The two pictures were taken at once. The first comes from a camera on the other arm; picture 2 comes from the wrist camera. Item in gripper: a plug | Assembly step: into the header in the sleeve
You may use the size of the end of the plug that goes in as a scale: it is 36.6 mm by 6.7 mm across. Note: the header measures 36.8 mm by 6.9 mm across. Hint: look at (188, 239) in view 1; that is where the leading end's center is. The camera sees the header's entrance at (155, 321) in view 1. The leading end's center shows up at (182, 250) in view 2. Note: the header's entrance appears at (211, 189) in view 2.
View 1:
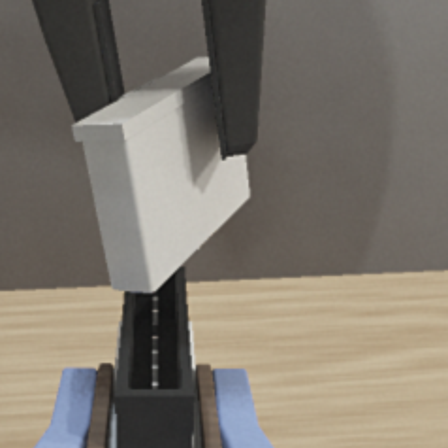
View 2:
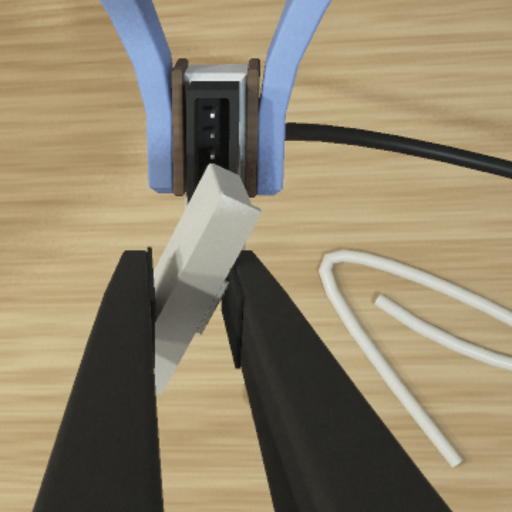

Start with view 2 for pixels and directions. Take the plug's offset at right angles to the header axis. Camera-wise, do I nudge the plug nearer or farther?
nearer
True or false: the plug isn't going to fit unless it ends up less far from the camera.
True
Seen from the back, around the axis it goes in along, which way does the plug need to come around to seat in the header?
Counterclockwise
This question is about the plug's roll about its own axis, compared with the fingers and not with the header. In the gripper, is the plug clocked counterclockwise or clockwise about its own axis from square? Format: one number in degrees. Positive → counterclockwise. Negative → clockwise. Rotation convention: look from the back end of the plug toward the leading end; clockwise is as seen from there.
-25
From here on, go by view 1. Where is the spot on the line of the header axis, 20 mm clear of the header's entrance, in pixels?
(156, 189)
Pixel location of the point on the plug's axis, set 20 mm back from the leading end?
(168, 108)
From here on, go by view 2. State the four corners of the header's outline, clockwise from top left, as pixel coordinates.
(194, 98), (229, 98), (227, 274), (194, 273)
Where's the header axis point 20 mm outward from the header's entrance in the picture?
(203, 221)
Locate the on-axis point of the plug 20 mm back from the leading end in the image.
(189, 292)
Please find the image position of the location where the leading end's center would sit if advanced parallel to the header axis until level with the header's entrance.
(187, 235)
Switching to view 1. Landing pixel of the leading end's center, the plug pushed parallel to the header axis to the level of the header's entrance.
(186, 292)
